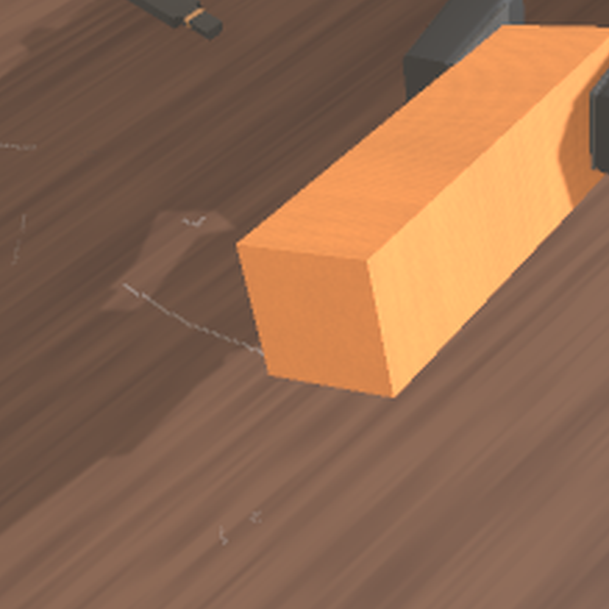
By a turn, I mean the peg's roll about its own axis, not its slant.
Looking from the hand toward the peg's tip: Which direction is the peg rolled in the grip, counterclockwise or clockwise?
clockwise
